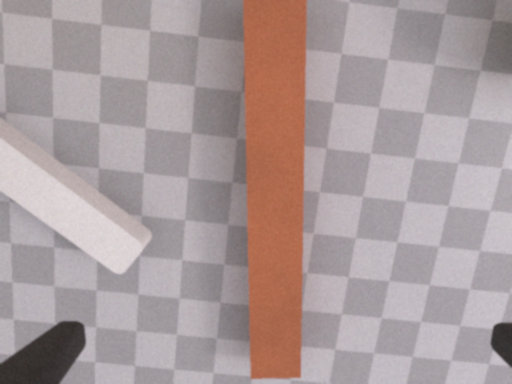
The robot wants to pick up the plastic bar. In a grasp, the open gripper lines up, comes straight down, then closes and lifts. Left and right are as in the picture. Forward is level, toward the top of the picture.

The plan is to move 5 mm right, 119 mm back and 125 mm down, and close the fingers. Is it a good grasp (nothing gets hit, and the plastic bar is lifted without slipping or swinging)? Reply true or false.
false

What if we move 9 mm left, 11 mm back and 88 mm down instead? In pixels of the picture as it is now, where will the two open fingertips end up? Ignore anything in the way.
[146, 246] and [358, 247]
